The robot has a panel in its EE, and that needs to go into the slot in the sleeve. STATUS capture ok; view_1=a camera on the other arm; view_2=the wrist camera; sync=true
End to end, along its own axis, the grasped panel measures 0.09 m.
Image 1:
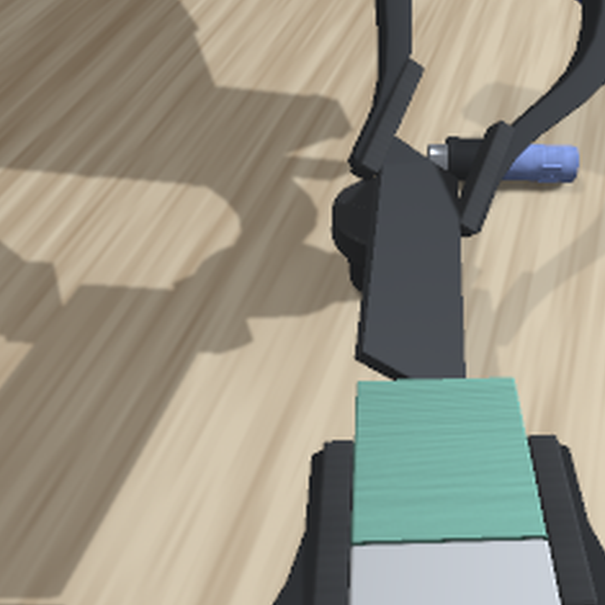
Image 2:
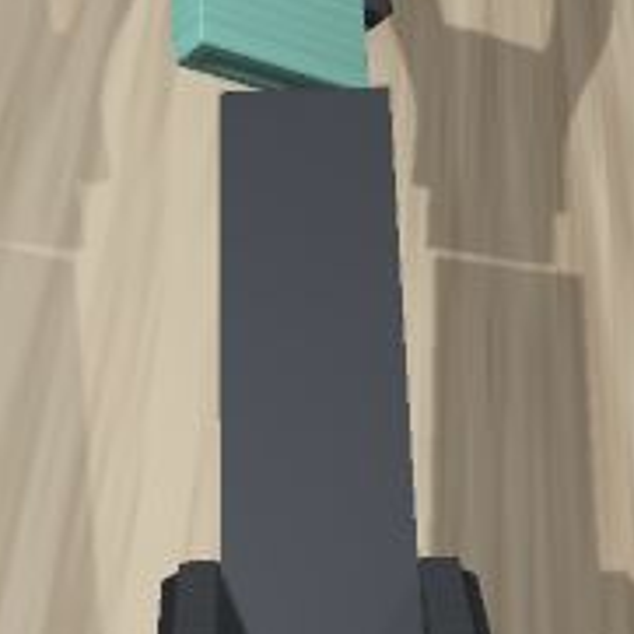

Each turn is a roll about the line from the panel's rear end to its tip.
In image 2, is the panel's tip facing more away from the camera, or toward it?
away

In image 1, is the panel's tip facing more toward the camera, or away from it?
toward
